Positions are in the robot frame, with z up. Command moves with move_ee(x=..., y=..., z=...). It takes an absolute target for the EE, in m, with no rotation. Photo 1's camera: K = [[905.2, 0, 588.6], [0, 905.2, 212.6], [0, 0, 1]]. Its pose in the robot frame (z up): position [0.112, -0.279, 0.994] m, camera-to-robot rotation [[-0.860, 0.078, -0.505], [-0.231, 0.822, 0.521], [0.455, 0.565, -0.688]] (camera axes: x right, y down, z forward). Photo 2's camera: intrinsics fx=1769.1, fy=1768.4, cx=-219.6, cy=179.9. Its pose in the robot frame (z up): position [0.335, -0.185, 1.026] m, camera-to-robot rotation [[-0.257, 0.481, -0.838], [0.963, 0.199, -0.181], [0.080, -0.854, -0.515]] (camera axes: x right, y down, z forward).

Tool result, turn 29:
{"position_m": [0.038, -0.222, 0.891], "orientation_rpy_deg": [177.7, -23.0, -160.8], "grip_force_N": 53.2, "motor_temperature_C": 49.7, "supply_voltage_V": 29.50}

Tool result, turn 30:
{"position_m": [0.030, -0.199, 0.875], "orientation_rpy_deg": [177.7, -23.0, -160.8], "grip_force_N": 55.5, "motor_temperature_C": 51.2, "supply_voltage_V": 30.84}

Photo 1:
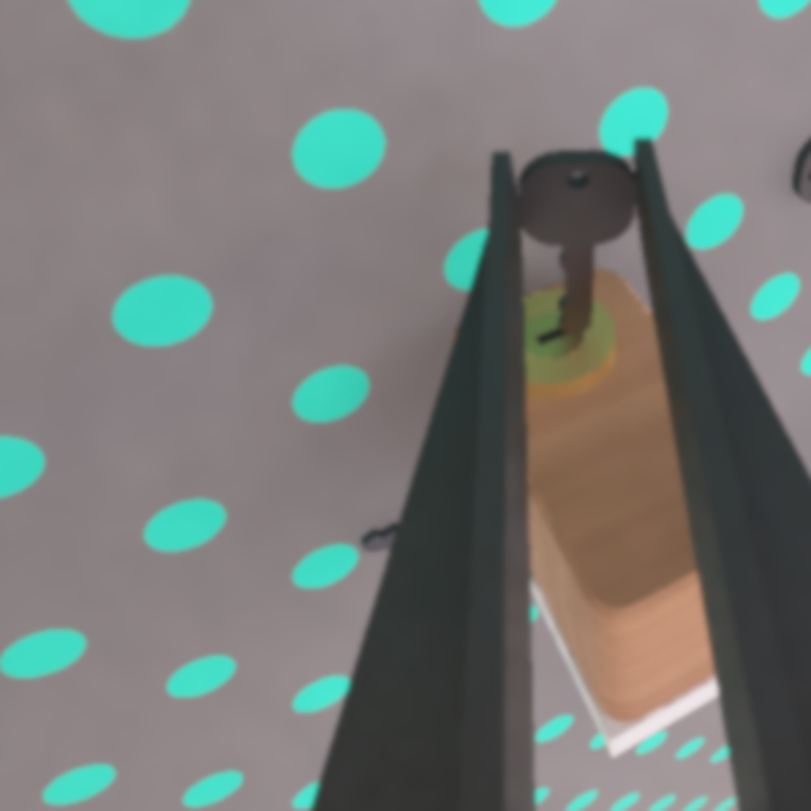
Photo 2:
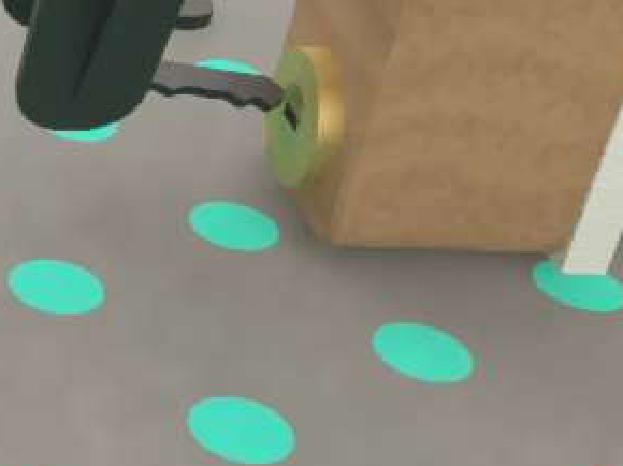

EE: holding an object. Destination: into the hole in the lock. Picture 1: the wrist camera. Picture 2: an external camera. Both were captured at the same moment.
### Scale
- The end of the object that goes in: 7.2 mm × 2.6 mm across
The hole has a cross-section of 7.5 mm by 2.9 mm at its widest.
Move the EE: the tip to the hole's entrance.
move_ee(x=0.034, y=-0.197, z=0.873)
